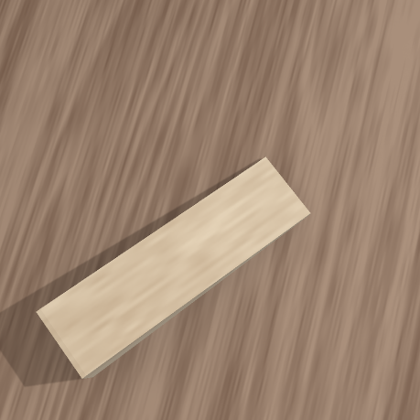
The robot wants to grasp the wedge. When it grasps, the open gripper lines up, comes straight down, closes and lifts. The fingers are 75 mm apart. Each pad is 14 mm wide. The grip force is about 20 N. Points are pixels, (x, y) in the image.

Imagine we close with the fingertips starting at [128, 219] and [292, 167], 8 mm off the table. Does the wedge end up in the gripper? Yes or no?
No
